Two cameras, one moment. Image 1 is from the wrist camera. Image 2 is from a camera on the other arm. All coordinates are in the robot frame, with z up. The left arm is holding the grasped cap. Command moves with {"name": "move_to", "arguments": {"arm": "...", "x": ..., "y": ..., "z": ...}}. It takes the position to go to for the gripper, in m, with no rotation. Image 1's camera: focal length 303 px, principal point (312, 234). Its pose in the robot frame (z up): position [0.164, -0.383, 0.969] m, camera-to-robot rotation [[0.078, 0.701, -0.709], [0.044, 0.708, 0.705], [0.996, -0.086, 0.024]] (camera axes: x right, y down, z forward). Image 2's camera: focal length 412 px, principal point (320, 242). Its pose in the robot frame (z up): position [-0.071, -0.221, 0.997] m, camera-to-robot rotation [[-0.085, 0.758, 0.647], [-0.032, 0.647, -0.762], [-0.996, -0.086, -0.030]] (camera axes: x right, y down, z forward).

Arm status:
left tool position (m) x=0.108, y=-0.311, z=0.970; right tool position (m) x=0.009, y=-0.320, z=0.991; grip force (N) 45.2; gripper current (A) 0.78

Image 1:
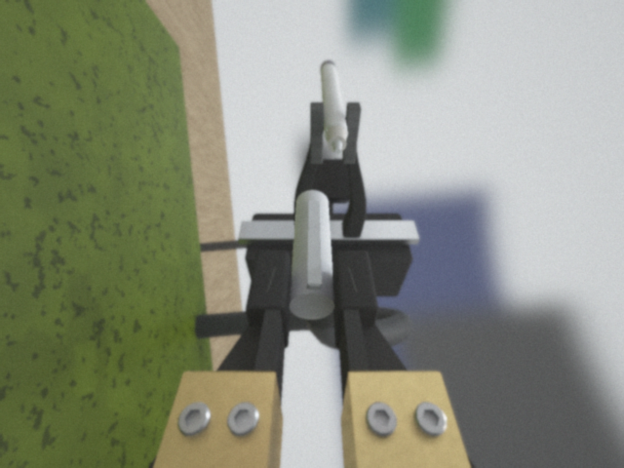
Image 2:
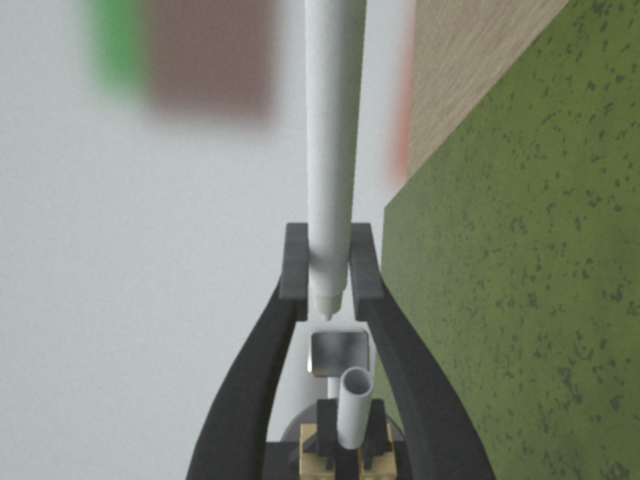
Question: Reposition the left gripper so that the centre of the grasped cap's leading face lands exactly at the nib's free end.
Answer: {"name": "move_to", "arguments": {"arm": "left", "x": 0.077, "y": -0.315, "z": 0.985}}
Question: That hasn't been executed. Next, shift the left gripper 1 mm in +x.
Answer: {"name": "move_to", "arguments": {"arm": "left", "x": 0.109, "y": -0.311, "z": 0.970}}
